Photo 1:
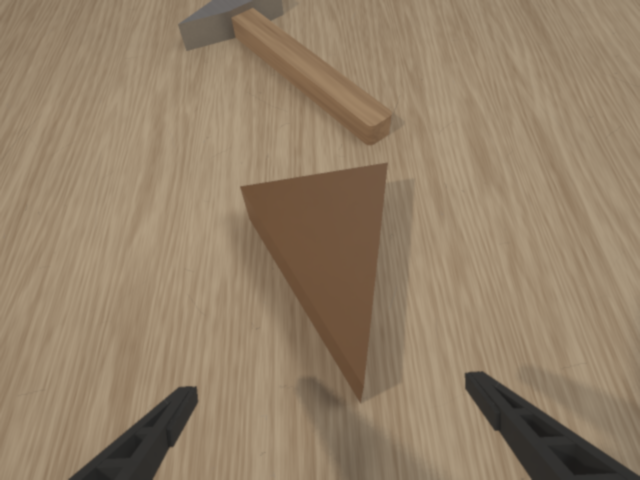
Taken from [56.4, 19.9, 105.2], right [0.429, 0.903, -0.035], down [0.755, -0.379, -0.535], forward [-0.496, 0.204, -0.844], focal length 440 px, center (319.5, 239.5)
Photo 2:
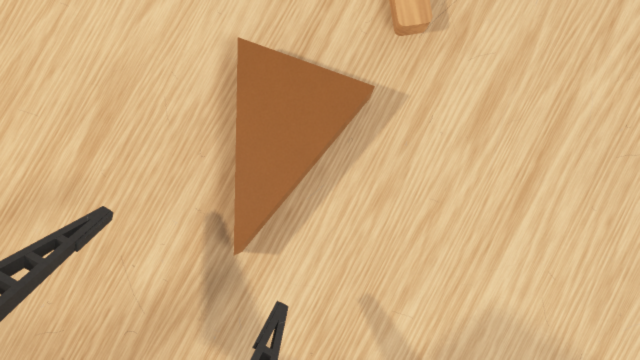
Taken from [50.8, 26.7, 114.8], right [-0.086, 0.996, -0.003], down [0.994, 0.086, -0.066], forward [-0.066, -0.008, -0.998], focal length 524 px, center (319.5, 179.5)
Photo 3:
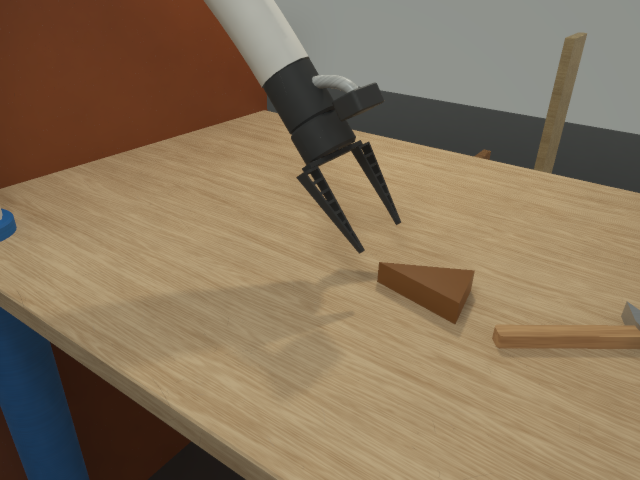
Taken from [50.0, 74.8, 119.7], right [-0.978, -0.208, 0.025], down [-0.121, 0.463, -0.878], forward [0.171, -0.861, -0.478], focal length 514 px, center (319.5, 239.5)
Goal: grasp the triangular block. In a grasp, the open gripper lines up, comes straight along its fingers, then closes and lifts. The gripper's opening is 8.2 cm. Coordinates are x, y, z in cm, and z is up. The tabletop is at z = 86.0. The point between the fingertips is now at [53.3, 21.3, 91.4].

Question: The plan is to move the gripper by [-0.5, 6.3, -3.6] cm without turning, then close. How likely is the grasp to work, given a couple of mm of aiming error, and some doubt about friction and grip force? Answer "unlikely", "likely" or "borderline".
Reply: unlikely
